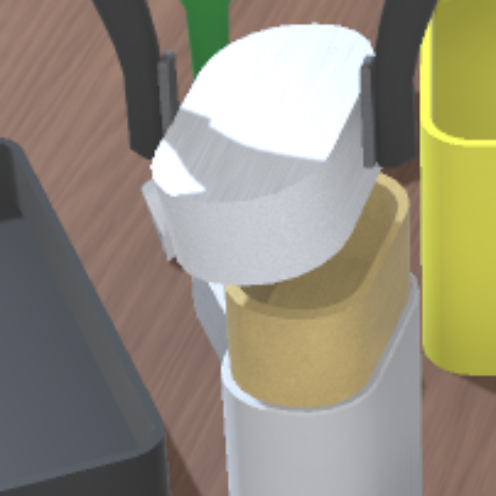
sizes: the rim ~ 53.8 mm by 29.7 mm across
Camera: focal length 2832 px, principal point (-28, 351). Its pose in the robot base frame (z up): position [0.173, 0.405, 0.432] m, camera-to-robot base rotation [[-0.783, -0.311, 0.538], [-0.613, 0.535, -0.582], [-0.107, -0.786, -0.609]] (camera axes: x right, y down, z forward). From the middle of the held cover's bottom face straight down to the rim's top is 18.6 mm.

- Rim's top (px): (317, 239)
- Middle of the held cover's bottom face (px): (284, 192)
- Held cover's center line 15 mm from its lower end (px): (269, 130)
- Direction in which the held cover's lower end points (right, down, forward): [0.27, 0.77, 0.58]
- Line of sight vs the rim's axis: 54°
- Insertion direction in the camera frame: [0.11, 0.79, 0.61]
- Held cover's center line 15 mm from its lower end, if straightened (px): (281, 129)
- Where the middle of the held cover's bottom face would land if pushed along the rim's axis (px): (288, 268)

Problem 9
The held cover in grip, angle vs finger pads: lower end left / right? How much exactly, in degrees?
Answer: Right, 7°

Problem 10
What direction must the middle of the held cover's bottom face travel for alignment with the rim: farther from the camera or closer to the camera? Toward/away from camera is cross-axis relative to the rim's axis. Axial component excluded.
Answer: Farther

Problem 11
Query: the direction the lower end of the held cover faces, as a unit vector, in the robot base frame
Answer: [-0.14, -0.09, -0.99]

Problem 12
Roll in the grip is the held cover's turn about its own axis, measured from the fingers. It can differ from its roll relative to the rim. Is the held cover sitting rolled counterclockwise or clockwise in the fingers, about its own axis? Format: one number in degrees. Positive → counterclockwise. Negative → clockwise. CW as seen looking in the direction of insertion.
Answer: -7

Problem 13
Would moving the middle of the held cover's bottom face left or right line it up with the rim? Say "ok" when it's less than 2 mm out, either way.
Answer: Right

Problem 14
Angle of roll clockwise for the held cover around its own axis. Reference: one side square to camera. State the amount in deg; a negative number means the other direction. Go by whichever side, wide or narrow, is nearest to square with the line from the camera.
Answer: +26

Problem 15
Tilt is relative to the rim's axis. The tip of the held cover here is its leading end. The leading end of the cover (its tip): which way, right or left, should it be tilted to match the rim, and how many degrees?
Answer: Left, 9°

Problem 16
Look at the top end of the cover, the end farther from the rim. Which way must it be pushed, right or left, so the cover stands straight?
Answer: Right

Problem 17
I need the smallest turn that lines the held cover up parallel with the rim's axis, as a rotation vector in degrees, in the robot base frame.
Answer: [5, -8, 0]
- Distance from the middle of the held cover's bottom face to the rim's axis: 11.1 mm
